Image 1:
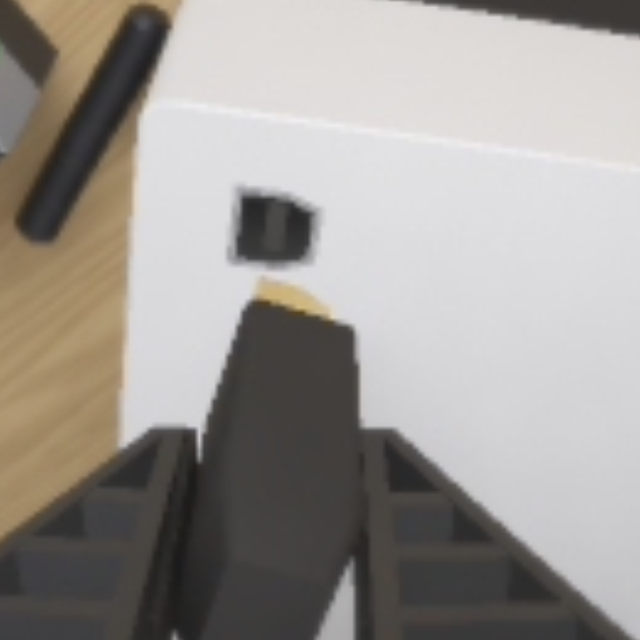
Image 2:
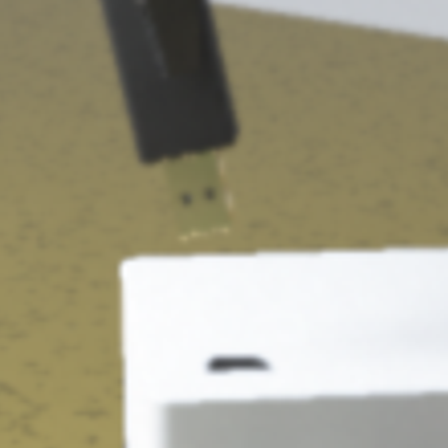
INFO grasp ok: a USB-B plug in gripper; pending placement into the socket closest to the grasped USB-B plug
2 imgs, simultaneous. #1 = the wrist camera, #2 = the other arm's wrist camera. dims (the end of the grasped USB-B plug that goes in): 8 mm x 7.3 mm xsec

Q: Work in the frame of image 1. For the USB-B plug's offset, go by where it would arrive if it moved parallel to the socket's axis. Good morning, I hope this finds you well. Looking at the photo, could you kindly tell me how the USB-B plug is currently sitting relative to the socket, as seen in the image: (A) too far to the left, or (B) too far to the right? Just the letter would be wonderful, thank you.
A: B
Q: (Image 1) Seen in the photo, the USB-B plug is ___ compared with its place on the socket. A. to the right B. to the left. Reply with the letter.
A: A
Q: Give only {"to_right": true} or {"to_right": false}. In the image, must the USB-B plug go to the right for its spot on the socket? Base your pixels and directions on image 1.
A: {"to_right": false}
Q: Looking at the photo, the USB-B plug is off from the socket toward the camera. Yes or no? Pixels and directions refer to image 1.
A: Yes
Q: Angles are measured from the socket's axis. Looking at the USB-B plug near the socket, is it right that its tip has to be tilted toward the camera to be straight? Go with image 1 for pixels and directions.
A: Yes
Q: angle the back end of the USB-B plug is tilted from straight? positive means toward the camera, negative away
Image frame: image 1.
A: +12.3°
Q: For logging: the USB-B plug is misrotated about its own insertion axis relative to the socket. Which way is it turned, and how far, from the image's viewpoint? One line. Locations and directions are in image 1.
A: clockwise 10.0 degrees
